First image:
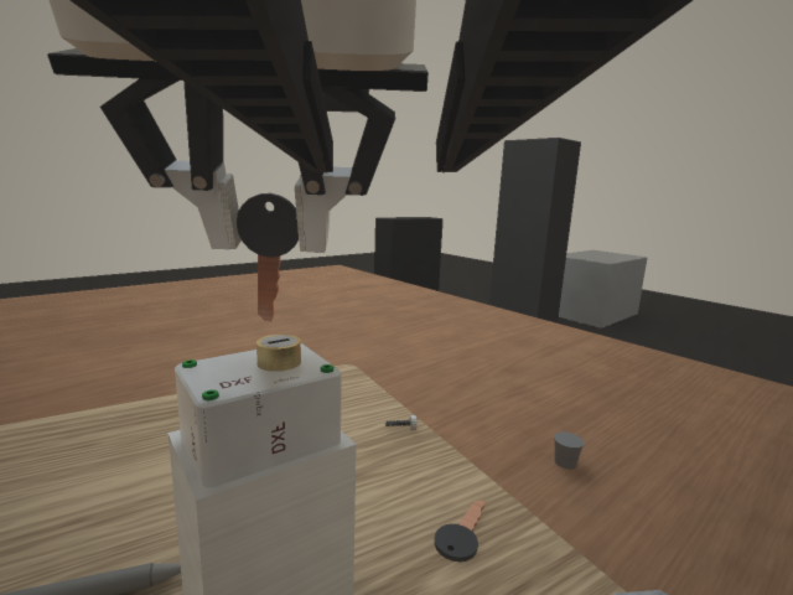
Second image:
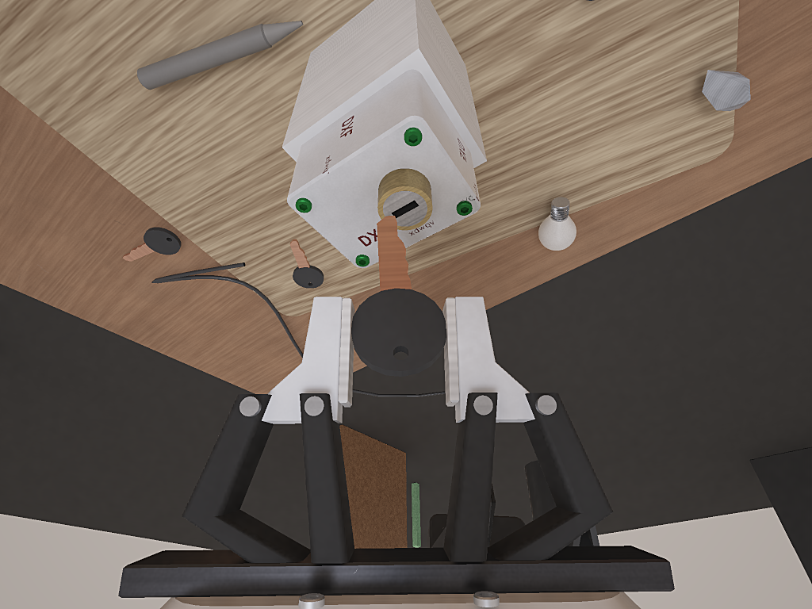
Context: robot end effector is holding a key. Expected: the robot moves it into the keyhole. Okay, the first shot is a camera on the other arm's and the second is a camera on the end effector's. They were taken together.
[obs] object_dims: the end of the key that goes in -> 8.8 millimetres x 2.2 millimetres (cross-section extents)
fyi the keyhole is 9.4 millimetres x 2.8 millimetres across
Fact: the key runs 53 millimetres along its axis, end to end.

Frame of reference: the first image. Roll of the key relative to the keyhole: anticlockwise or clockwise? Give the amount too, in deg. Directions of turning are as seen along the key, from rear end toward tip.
clockwise, 35°
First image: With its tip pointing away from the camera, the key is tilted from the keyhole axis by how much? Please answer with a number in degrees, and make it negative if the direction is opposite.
+7
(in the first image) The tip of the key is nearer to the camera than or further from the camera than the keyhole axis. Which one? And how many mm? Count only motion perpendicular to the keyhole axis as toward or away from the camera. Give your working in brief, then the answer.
The first image: tip at (268, 320), keyhole at (278, 341)
The second image: tip at (390, 218), keyhole at (405, 209)
Let g be the gap along the axis, d the offset away from the first image's camera, and s the offset to the right in the first image
s ≈ -3.8 mm
In the first image it looks 9.2 mm out along the axis: 0.94 g + 0.33 d = 9.2
In the second image it looks 2.7 mm out along the axis: 0.62 g - 0.76 d - 0.17 s = 2.7
Solving: g = 8.3 mm, d = 4.1 mm
Answer: further, 4.1 mm
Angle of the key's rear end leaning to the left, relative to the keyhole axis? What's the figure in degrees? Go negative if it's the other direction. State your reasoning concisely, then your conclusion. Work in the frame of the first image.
Tip at (268, 320)
50 mm back along its center line: (269, 202)
If it were straight, that would be at (265, 200)
The difference has a component of 4.8 px to the right
At about 2.64 px/mm, that's 4.8 / 2.64 = 1.8 mm
Its rear end leans asin(1.8 / 50) = 2° that way, so its tip points to the left
Answer: -2
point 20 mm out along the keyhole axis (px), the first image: (277, 295)
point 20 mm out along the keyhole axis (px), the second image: (405, 251)
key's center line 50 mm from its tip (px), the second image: (401, 361)
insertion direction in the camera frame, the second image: [-0.01, -0.77, 0.63]
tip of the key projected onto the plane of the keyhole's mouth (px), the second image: (390, 201)
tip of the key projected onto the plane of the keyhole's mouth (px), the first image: (269, 338)
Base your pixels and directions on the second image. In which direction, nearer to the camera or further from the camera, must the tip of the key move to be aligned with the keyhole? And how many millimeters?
further, 3.0 mm
